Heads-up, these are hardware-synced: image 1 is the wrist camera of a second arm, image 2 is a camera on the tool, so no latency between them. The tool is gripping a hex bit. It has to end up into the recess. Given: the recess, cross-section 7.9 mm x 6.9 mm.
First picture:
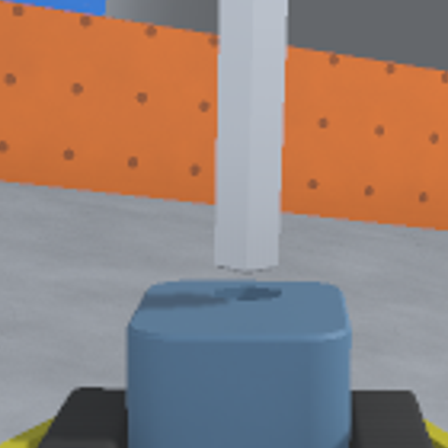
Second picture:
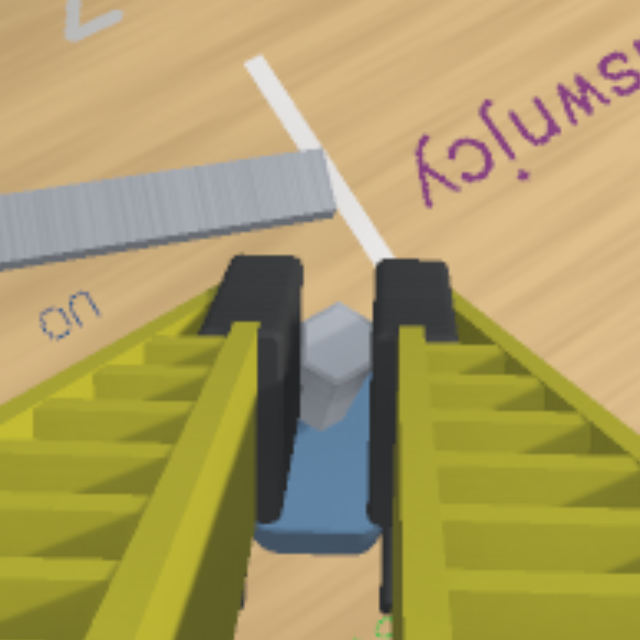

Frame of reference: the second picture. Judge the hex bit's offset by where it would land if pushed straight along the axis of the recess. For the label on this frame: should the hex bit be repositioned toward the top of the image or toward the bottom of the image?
Top

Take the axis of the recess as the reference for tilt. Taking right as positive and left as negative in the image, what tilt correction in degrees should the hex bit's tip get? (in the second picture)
2°

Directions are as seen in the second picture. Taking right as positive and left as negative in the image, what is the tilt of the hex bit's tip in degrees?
-2°

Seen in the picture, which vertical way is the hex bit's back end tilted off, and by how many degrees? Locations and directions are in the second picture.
Down, 9°

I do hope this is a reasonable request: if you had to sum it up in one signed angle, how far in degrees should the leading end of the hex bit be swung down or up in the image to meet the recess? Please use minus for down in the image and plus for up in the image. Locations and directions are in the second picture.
-9°
